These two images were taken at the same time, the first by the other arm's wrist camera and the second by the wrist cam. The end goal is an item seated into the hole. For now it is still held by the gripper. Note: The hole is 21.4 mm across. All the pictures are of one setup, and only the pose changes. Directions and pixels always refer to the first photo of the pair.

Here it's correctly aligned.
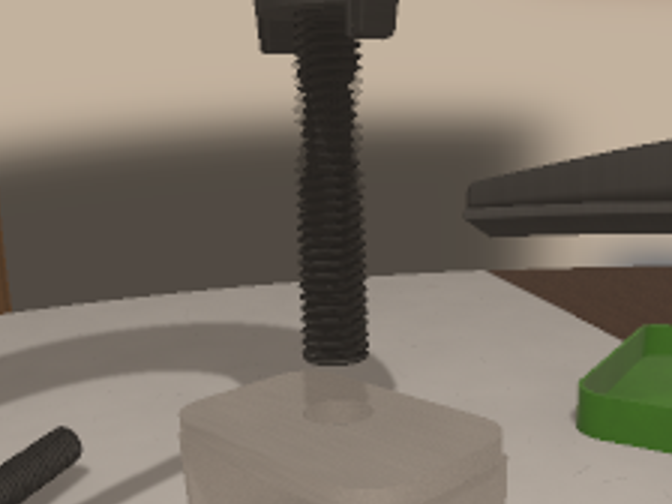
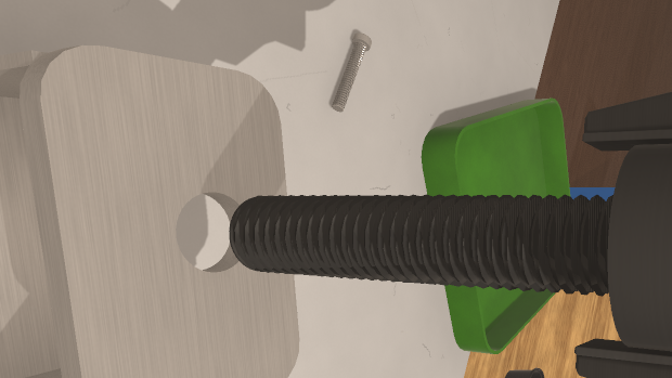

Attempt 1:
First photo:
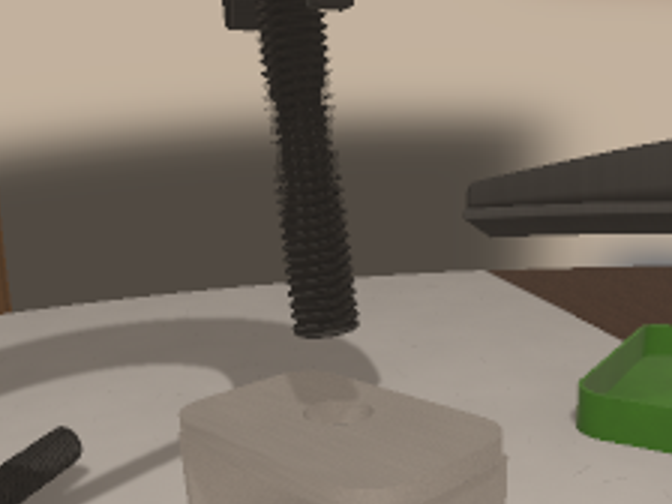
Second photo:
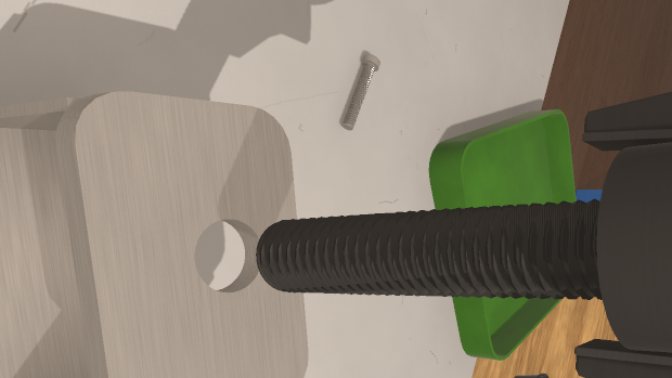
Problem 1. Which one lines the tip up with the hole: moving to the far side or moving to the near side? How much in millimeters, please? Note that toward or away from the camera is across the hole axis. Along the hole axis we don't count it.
far side, 0.5 mm

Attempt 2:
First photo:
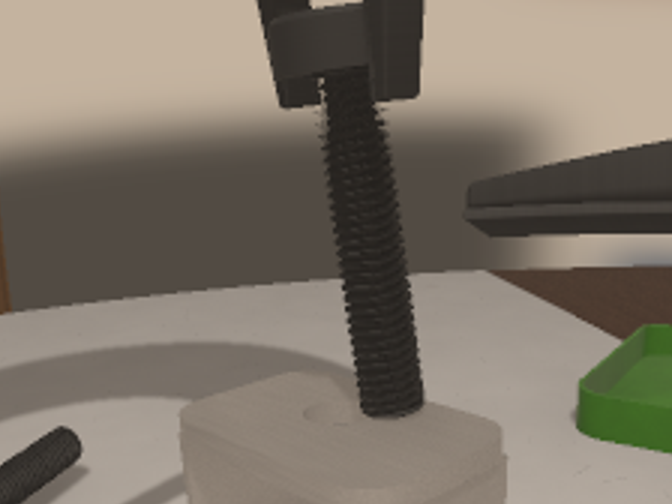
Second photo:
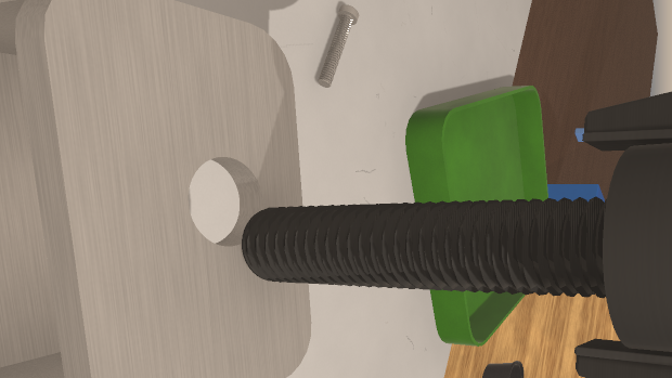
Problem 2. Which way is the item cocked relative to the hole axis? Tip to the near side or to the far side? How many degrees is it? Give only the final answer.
far side, 3°

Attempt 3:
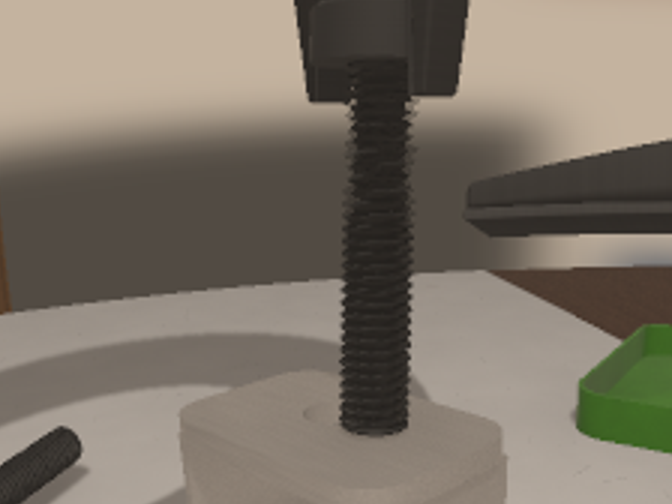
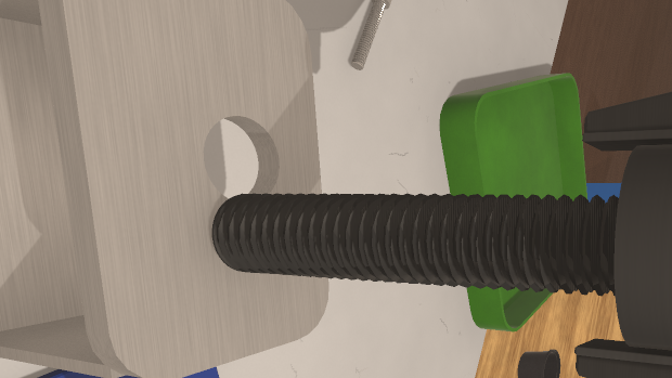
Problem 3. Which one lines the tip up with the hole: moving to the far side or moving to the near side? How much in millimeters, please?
far side, 14.9 mm
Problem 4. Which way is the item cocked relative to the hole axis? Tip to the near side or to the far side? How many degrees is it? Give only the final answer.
near side, 2°
